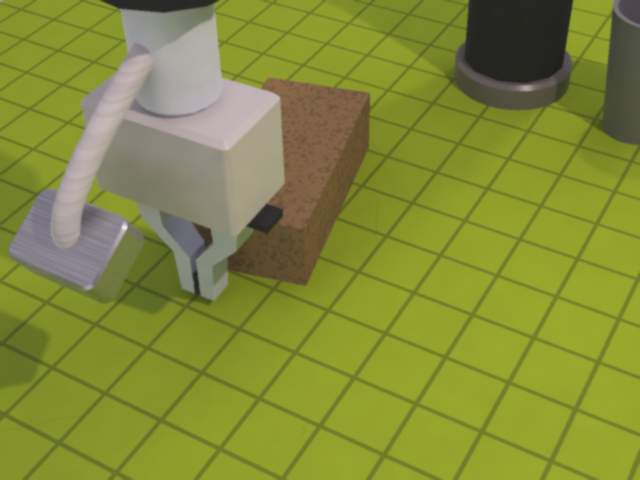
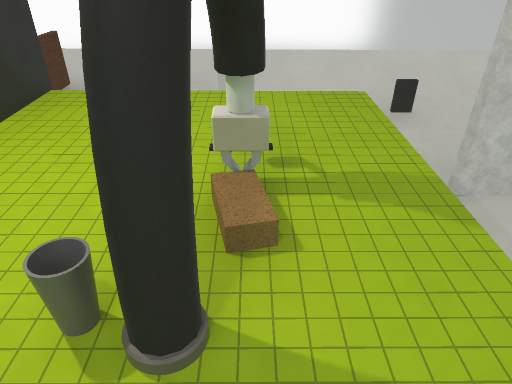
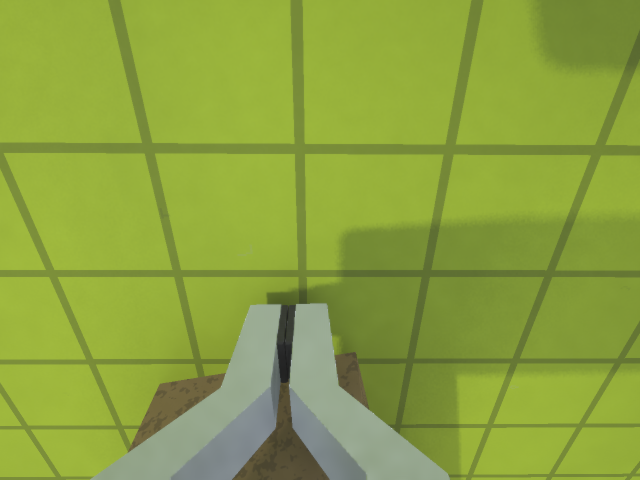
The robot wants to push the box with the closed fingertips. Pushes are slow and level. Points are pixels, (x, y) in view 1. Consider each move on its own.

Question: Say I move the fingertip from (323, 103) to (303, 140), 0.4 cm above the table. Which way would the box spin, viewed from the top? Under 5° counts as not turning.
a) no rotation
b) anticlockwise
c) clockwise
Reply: a

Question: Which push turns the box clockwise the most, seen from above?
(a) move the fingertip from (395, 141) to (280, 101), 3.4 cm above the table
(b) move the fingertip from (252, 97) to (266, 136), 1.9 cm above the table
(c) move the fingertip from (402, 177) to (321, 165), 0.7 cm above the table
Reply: (b)

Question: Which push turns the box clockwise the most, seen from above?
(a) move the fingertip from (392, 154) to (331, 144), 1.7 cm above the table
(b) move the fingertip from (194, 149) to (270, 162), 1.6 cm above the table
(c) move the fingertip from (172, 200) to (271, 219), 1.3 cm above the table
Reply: (b)
